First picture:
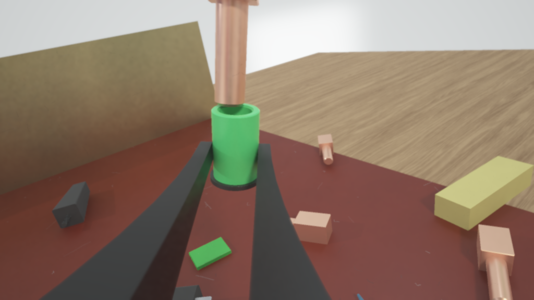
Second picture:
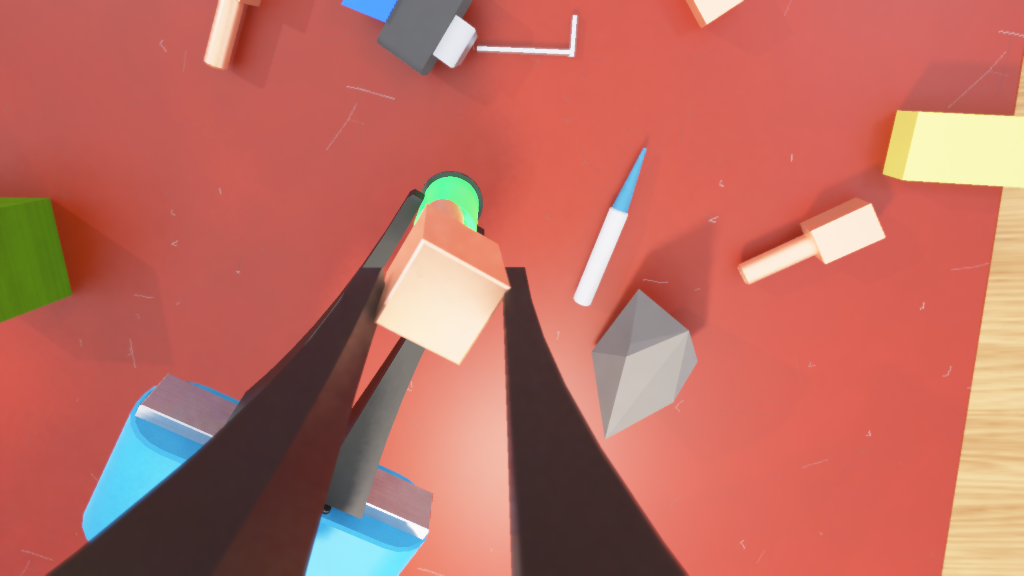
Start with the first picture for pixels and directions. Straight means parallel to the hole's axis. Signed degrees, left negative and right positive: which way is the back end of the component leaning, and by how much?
+1.9°
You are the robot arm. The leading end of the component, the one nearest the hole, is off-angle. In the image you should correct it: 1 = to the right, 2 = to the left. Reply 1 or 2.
1
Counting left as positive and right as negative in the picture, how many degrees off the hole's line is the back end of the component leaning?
-1.9°
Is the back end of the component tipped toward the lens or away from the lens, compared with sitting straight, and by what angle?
Away from the lens, 6.0°
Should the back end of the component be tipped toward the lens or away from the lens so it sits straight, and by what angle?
Toward the lens, 6.0°
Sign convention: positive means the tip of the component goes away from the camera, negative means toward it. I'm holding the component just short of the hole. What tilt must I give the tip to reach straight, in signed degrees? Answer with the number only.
6.0
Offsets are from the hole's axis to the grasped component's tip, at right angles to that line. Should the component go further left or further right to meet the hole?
right
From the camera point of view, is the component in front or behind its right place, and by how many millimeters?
Behind, 4 mm
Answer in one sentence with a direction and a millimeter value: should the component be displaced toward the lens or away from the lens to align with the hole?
It should be displaced 4 mm toward the lens.
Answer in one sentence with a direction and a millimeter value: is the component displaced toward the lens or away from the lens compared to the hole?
It is displaced 4 mm away from the lens.
